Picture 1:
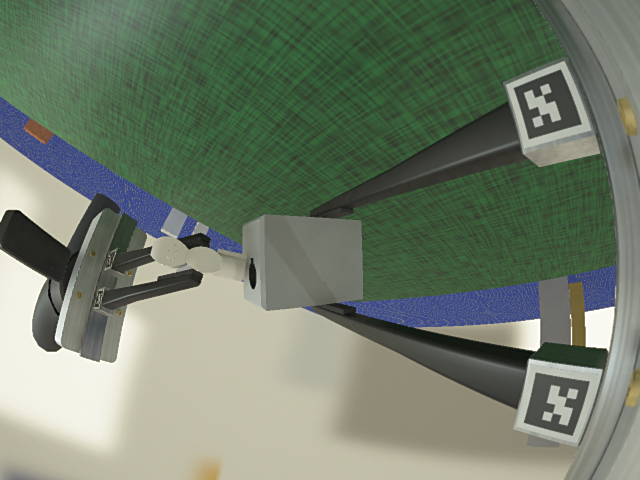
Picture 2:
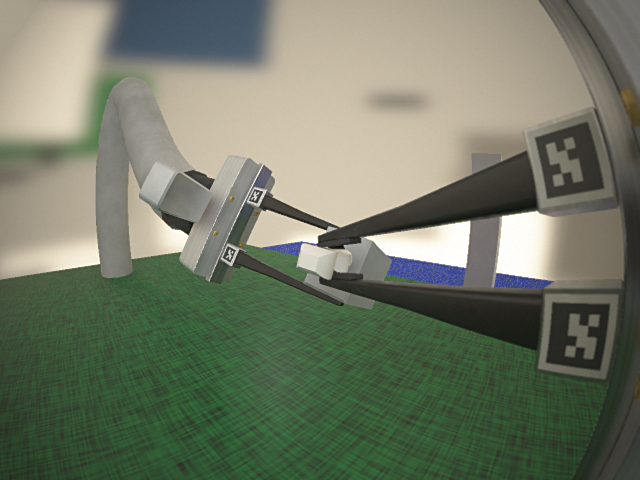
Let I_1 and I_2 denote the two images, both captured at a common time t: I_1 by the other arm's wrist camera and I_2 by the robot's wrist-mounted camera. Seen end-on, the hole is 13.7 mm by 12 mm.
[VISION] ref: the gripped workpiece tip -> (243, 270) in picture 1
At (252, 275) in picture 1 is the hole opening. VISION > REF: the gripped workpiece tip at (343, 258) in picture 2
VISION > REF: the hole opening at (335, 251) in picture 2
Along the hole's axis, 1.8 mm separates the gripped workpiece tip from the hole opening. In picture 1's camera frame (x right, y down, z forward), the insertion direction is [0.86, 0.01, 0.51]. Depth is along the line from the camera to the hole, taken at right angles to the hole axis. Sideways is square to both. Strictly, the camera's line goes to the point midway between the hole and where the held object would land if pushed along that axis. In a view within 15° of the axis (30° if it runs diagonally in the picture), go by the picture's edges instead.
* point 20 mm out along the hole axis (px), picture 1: (206, 277)
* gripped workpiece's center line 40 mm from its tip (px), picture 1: (159, 250)
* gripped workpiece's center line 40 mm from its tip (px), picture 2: (311, 261)
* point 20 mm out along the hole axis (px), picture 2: (319, 241)
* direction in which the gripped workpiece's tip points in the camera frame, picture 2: [0.42, 0.04, 0.90]
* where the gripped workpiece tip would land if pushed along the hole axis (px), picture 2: (345, 259)
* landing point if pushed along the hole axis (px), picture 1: (247, 270)
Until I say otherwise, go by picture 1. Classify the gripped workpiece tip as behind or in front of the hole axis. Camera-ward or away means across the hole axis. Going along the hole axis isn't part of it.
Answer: behind
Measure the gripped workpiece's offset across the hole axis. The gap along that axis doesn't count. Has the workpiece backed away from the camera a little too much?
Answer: Yes
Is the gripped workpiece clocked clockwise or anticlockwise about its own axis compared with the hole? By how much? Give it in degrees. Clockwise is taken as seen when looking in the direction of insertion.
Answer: anticlockwise, 5°
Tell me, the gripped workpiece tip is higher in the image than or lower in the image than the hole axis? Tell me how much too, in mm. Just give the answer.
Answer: higher, 2.6 mm
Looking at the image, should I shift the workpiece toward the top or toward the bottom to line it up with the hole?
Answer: Shift it toward the bottom of the image.
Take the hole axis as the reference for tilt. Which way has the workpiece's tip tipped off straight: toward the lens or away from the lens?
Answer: Toward the lens, by 8°.
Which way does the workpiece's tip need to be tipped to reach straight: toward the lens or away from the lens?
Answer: Away from the lens, by 8°.
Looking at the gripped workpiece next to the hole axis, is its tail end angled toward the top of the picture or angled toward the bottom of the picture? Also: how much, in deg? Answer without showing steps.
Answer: up, 14°
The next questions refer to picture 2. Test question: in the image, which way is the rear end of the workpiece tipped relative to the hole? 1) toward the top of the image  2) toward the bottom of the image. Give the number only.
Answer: 2
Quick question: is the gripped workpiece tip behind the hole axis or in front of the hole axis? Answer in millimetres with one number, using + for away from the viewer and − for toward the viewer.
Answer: -8.0
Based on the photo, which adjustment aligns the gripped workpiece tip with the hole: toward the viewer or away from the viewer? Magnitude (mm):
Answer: away, 8.0 mm
